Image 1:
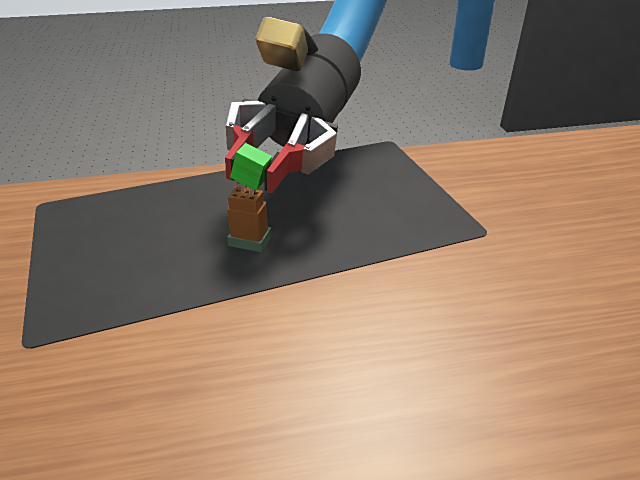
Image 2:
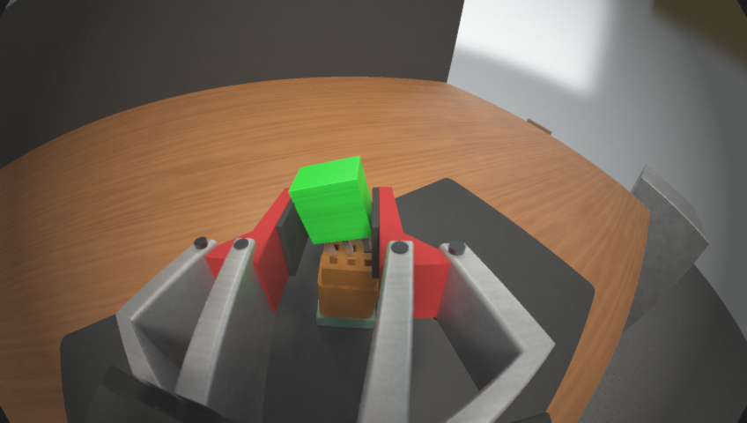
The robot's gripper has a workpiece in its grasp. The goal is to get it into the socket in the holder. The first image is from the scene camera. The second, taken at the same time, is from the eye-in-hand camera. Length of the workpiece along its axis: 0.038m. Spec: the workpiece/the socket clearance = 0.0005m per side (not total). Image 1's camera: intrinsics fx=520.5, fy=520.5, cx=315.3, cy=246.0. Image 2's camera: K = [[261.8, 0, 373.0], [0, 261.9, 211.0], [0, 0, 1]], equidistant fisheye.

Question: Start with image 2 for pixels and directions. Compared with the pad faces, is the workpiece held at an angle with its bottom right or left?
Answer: right

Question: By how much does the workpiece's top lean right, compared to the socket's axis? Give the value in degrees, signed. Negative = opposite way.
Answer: -19.2

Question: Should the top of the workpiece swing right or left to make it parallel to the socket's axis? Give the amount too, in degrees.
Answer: right, 19.2 degrees

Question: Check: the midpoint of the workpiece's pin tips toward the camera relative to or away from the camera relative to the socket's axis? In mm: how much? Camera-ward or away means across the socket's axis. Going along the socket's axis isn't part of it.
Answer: away, 1 mm

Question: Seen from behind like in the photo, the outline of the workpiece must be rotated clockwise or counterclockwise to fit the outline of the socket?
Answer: counterclockwise

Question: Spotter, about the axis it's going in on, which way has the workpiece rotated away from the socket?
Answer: Clockwise
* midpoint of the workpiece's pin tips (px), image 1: (244, 189)
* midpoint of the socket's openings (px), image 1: (245, 193)
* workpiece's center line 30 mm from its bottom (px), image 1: (252, 162)
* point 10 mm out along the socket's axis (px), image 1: (244, 184)
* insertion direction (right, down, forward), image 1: [0.01, 0.79, 0.62]
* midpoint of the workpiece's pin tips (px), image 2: (351, 245)
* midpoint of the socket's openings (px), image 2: (351, 254)
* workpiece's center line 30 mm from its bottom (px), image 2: (331, 190)
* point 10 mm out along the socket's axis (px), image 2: (353, 239)
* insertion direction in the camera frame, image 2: [-0.13, 0.77, 0.63]
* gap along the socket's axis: 5 mm
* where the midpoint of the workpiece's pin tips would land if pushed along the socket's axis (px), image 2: (350, 253)
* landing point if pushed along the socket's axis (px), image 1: (245, 194)
